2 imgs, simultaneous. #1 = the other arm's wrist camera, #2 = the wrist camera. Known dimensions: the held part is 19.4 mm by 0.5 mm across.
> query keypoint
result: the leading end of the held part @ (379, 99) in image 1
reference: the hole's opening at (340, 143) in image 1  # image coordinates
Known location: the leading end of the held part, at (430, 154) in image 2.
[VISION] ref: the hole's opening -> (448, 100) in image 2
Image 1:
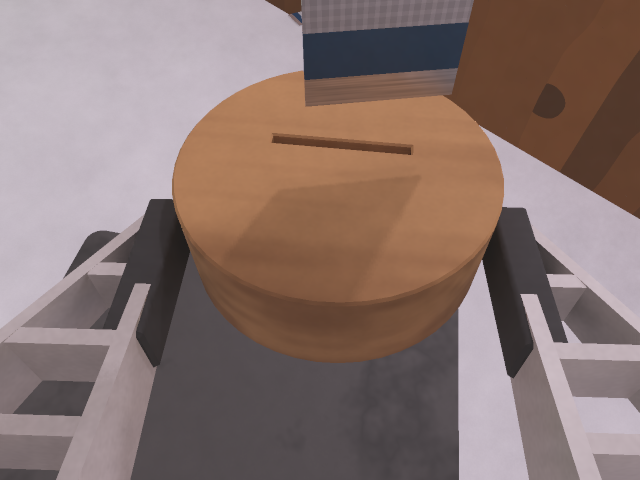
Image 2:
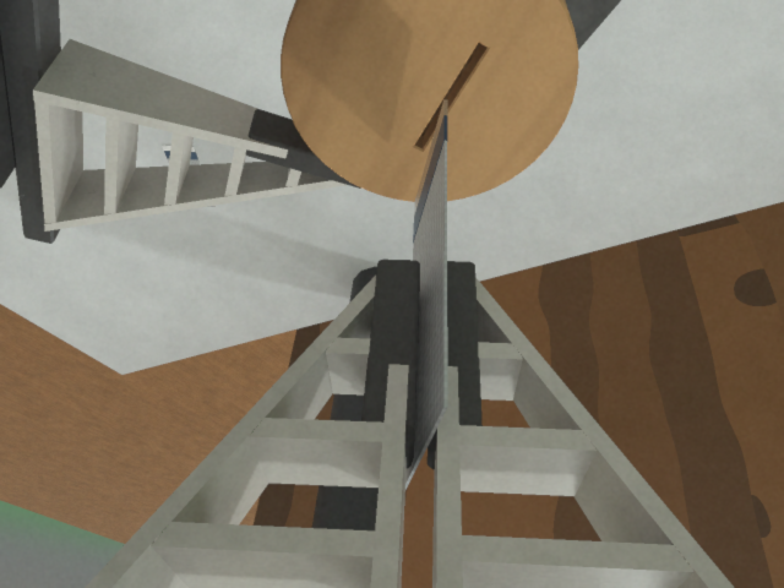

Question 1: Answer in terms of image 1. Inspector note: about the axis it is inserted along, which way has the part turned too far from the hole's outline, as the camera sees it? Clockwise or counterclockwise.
counterclockwise
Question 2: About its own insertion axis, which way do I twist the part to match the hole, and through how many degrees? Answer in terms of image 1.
Clockwise, through 15.2 degrees.
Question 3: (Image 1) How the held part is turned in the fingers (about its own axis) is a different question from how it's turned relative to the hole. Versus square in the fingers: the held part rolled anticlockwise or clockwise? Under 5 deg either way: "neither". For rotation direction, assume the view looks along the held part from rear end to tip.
clockwise
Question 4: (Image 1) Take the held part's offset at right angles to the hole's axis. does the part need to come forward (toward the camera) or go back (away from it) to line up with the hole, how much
back, 0.8 mm
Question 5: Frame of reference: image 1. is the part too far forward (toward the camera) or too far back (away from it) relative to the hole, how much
too far forward, 0.8 mm
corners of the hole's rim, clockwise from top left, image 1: (273, 134), (411, 146), (411, 153), (271, 141)
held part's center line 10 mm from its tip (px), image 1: (386, 27)
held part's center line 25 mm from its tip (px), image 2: (426, 271)
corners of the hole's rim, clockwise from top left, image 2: (478, 43), (487, 48), (422, 150), (414, 146)
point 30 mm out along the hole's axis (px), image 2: (450, 227)
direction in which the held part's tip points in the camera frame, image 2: [0.05, -0.75, 0.66]
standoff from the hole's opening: 8.7 mm
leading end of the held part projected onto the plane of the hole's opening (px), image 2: (430, 122)
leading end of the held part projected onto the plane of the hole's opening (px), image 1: (374, 149)
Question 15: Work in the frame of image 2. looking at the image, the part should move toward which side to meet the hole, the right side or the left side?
the right side
